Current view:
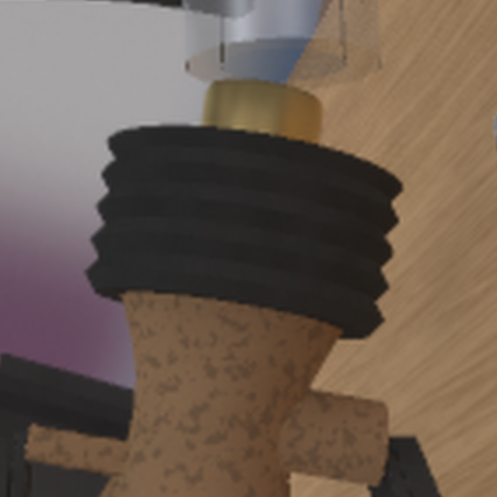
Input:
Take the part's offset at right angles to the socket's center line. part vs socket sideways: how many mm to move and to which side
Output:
2.9 mm, right
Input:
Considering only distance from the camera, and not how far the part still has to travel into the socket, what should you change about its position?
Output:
Move it closer to the camera
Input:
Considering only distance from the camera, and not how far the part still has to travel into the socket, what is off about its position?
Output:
It is too far from the camera
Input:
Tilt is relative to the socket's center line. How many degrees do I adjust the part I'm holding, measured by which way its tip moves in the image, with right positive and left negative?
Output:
-10°
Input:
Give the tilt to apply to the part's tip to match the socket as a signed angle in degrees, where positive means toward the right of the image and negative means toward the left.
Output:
-10°
